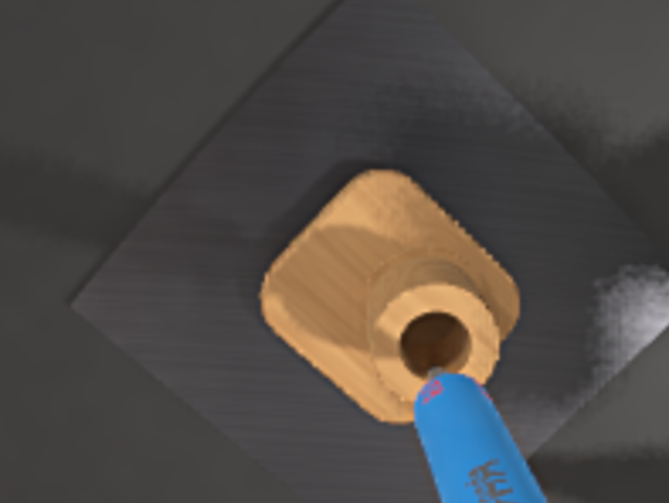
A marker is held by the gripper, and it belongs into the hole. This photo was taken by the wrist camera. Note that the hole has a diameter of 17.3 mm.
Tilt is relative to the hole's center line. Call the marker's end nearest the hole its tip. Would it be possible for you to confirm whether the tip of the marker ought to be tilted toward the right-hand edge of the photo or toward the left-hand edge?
It ought to be tilted toward the right-hand edge.
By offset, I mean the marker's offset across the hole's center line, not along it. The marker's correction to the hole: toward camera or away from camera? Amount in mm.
Toward camera, 3 mm.
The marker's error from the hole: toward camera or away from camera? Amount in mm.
Away from camera, 3 mm.
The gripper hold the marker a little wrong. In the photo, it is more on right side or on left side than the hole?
Left side
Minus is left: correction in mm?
2 mm
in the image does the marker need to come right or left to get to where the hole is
right
